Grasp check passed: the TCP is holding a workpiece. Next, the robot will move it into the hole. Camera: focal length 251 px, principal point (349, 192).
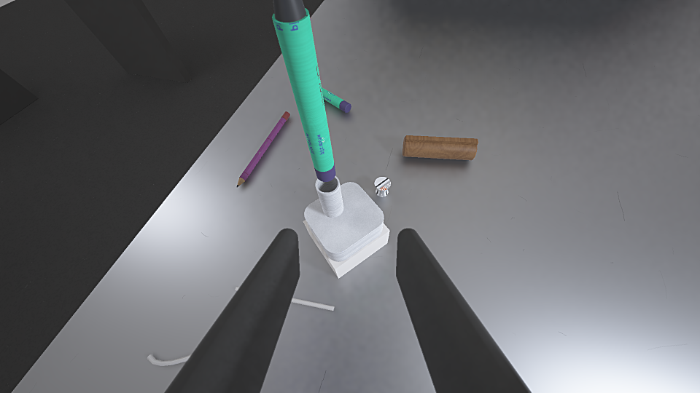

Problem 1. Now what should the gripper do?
It's lined up and straight, so slide it straight in.
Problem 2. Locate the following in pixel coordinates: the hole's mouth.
(327, 183)
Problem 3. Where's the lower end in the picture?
(326, 174)
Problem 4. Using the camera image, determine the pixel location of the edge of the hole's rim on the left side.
(317, 186)
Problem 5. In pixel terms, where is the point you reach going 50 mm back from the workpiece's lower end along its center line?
(314, 122)
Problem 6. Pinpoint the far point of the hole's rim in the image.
(325, 175)
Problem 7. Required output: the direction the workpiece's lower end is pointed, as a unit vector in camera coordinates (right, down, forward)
[0.05, 0.53, 0.85]
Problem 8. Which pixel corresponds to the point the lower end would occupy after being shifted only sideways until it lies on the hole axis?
(325, 175)
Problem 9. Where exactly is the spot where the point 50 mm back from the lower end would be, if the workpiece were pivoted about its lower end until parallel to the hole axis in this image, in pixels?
(314, 122)
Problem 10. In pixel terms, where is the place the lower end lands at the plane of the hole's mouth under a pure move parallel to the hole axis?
(328, 183)
